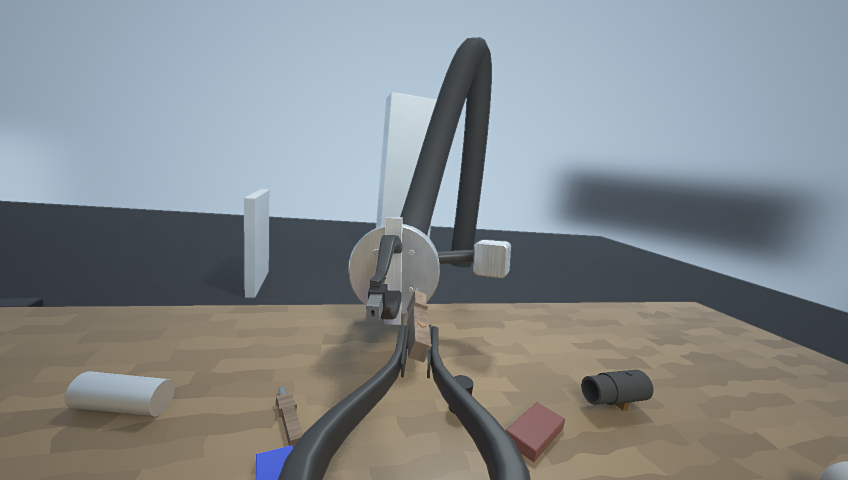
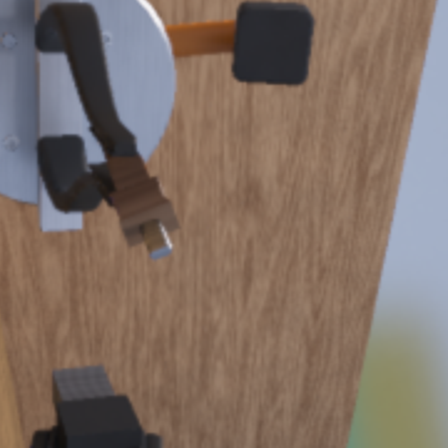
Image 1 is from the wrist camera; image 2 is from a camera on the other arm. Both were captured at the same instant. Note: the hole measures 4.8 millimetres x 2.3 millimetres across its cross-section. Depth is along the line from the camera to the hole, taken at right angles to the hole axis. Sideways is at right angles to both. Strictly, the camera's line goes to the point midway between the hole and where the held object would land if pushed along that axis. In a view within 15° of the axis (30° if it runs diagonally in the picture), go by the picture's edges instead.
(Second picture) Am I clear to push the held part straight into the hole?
Not yet. Swing the held part's tail end 7° to the left and 3° further from the camera, pivoting on its leading end. Roll it 22° anticlockwise, as seen from its tail end. Shift the held part 26 mm to the left and 15 mm further from the camera. Then guide it straight in.
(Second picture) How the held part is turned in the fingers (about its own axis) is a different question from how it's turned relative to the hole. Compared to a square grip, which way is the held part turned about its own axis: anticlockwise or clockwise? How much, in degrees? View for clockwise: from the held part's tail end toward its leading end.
Hard to tell from this view: somewhere between 44° clockwise and 14° clockwise. I'd look again from closer, or from another side.
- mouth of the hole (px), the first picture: [372, 313]
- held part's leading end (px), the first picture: [415, 291]
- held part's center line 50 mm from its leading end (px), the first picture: [419, 343]
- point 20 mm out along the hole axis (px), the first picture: [365, 335]
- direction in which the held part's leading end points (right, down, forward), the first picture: [-0.05, -0.27, 0.96]
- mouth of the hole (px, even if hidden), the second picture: [77, 383]
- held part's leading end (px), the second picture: [161, 253]
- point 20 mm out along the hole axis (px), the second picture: [60, 335]
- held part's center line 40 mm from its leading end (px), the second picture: [128, 173]
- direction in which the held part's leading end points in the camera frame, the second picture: [0.14, 0.44, -0.89]
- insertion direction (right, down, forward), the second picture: [0.22, 0.35, -0.91]
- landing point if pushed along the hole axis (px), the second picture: [165, 259]
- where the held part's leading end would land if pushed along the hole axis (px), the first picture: [416, 288]
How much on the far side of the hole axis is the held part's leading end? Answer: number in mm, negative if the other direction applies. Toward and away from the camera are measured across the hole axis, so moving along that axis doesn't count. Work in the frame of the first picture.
-22
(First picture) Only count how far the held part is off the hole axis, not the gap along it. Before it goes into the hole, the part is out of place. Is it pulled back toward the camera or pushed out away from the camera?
Pulled back
